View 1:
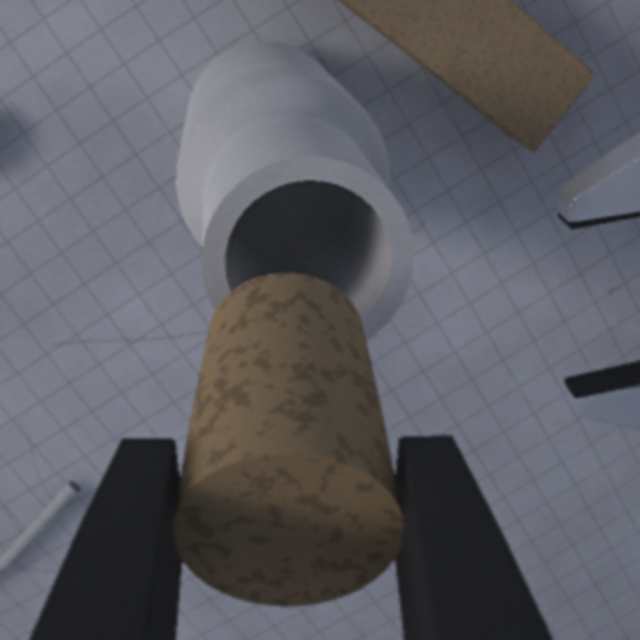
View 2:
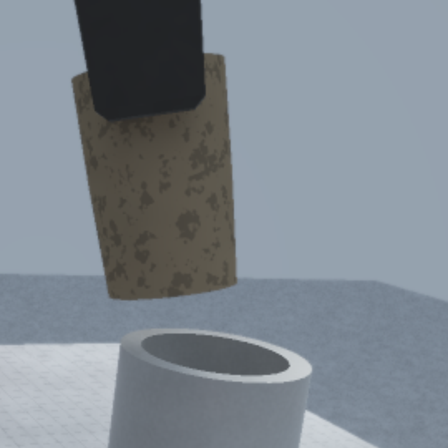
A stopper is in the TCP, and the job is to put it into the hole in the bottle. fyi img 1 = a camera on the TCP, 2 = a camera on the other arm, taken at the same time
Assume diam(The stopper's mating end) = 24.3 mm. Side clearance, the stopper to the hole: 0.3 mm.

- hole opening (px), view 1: [308, 261]
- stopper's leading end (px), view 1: [286, 338]
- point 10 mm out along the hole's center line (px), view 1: [315, 284]
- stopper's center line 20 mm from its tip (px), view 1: [287, 433]
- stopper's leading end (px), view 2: [172, 289]
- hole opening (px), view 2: [214, 352]
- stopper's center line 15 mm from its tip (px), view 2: [162, 202]
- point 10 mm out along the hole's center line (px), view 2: [222, 294]
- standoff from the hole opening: 9.1 mm
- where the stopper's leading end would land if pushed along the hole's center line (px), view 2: [165, 340]
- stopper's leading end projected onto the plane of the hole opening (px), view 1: [281, 315]

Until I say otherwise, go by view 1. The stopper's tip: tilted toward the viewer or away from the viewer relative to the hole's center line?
toward

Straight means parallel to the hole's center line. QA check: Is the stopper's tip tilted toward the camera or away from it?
The tip is tilted 12.5° toward the camera.

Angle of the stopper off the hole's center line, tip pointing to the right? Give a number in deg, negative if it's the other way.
6.8

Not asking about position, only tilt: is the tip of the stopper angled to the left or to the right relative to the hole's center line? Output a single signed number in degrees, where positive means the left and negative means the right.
-6.8

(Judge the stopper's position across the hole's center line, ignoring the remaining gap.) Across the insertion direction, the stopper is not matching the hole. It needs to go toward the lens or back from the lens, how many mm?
Toward the lens, 7.2 mm.

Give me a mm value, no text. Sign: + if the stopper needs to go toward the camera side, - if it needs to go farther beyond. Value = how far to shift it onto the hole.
7.2
